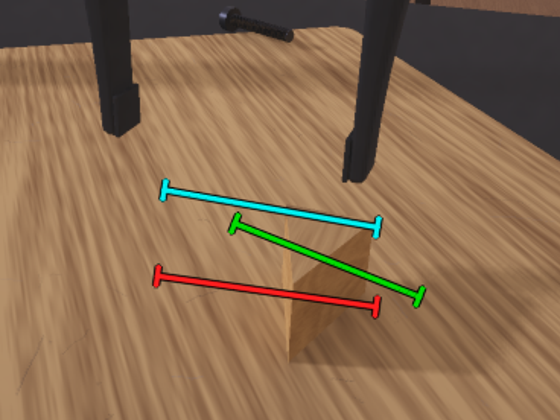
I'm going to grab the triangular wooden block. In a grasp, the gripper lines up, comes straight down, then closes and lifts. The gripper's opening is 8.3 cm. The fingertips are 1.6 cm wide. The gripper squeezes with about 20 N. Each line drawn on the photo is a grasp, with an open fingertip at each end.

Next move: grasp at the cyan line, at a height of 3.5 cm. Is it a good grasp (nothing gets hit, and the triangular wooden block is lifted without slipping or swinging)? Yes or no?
No
